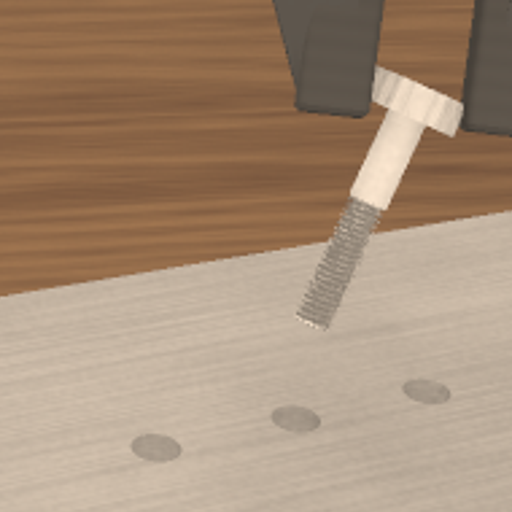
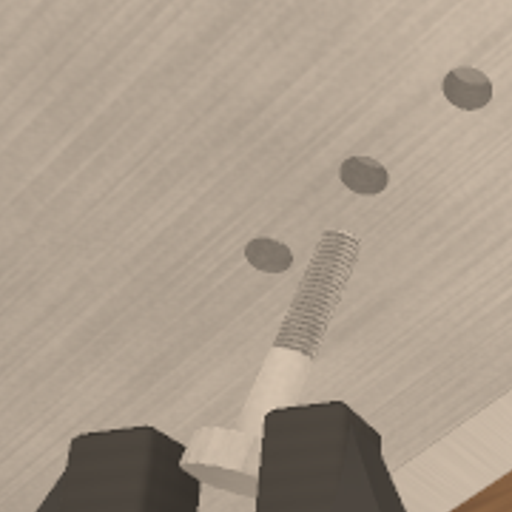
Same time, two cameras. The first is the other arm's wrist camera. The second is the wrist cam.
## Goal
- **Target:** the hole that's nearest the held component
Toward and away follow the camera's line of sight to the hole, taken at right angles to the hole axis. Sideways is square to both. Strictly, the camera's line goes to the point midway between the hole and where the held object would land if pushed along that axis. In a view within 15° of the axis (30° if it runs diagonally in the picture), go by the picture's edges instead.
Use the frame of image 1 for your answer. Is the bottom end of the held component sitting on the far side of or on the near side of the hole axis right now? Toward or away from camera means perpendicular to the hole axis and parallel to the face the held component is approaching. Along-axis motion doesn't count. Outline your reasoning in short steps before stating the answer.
Image 1: tip at (310, 323), hole at (295, 418)
Image 2: tip at (343, 238), hole at (364, 175)
Let g be the gap along the axis, d the offset away from image 1's camera, and s the offset to the right in image 1
s ≈ 0.1 mm
In image 1 it looks 9.5 mm out along the axis: 0.85 g + 0.52 d = 9.5
In image 2 it looks 0.2 mm across the axis (right is positive): 0.51 d - 0.86 s = 0.2
Solving: g = 10.8 mm, d = 0.6 mm
=> Far side

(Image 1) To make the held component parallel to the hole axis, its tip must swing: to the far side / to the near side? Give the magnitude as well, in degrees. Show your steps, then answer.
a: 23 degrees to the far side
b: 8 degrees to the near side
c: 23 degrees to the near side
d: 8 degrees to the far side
If it were straight, the held component would be seen about 61° from end-on
It's seen about 84° from end-on
Its rear end leans 84 - 61 = 23° to the far side, so its tip points to the near side
=> a

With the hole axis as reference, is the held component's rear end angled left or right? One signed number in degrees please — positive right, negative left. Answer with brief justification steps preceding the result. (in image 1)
Tip at (310, 323)
20 mm back along its center line: (397, 137)
If it were straight, that would be at (337, 138)
The difference has a component of 60.4 px right
At about 10.58 px/mm, that's 60.4 / 10.58 = 5.7 mm
Its rear end leans asin(5.7 / 20) = 17° that way, so its tip points left
=> 17
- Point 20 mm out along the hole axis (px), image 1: (321, 242)
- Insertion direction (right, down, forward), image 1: [-0.08, 0.87, 0.49]
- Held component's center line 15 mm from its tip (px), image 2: (283, 375)
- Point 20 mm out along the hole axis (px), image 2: (321, 291)
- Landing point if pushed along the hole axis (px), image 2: (364, 180)
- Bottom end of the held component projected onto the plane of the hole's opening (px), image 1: (297, 415)
